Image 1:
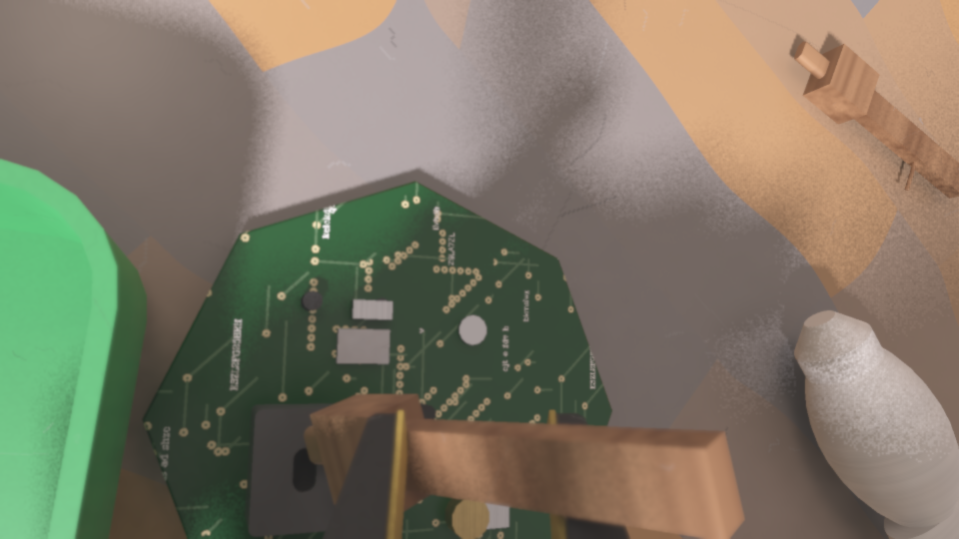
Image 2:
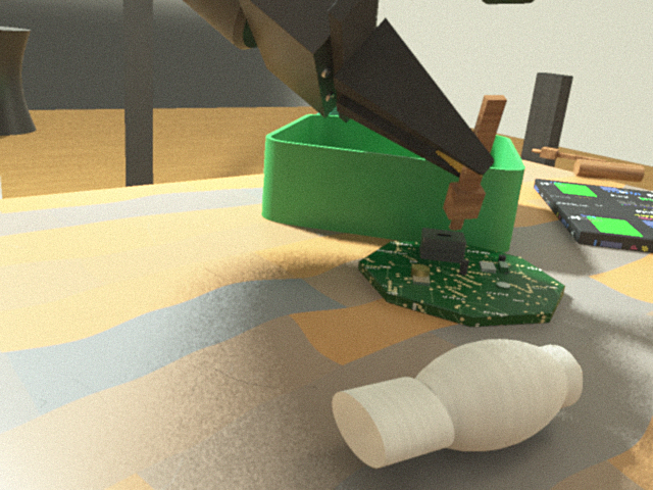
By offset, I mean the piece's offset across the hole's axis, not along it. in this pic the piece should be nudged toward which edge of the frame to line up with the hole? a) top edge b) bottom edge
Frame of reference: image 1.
b
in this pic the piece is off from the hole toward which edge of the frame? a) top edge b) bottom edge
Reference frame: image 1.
a
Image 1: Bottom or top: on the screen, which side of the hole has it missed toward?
top
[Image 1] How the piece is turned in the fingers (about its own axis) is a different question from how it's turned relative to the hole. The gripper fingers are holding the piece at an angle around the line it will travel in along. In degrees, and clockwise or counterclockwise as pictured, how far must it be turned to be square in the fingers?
20 degrees, clockwise
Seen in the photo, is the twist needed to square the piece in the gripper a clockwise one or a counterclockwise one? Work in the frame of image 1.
It's a clockwise twist.
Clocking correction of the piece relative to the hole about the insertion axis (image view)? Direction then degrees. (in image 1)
CW 19 deg
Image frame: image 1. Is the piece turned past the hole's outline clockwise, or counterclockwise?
counterclockwise
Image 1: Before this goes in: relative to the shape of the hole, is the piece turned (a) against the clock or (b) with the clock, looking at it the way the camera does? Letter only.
a
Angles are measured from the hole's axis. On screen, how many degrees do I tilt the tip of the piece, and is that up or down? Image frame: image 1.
3°, up
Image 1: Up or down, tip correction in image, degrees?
Up 3°
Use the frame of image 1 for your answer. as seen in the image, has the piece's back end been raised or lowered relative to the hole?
it's been raised.
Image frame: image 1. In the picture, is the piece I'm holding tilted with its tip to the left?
Yes
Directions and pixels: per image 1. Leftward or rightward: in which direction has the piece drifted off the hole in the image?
Rightward
